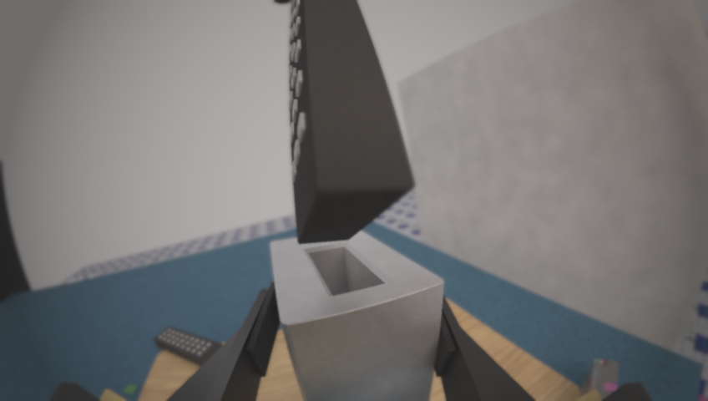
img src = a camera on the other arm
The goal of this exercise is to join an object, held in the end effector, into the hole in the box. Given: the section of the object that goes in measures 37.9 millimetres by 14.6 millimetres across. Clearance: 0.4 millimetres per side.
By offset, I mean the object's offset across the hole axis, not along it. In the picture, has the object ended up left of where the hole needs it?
No

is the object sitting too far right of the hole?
yes

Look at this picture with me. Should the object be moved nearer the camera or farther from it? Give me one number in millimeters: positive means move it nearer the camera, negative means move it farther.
-29 mm

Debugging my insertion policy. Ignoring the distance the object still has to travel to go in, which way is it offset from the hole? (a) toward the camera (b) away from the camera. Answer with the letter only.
a

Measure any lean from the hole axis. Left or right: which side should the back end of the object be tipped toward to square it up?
Right

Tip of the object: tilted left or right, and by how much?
Right by 2.3°

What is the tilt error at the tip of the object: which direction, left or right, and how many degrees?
Right, 2.3°

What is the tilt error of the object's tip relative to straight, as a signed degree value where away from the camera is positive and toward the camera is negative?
-27.1°

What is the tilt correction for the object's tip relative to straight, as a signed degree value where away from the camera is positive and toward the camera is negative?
+27.1°

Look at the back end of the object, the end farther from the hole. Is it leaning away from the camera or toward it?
Away
